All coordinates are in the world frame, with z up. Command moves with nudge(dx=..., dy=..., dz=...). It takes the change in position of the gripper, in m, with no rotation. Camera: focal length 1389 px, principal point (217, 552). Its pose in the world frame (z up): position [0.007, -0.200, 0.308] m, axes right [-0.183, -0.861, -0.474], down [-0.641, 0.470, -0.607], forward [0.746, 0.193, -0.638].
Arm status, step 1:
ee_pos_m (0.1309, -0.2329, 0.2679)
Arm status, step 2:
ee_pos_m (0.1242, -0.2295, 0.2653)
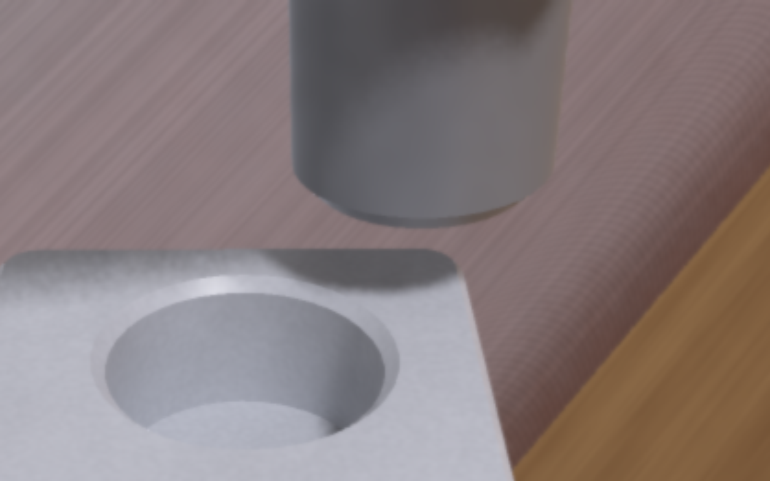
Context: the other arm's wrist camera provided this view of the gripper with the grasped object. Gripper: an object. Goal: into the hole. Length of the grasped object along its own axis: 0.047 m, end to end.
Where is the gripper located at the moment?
(0.1242, -0.2295, 0.2653)

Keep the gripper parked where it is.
nudge(dx=0.0000, dy=0.0000, dz=0.0000)

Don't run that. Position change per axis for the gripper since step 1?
(-0.0067, 0.0034, -0.0026)
